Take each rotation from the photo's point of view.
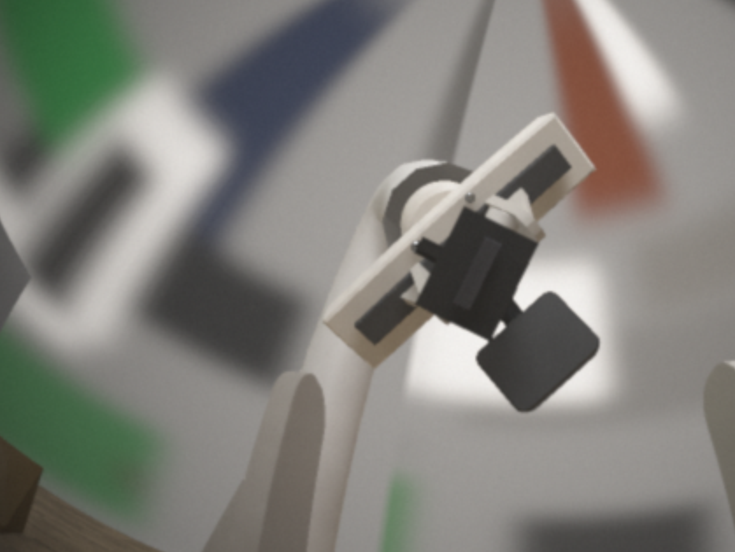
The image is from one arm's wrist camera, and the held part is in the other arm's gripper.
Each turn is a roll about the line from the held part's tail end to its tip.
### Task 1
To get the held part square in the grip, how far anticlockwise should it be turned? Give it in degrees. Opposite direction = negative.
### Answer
-21.3
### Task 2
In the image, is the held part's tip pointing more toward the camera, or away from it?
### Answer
Toward
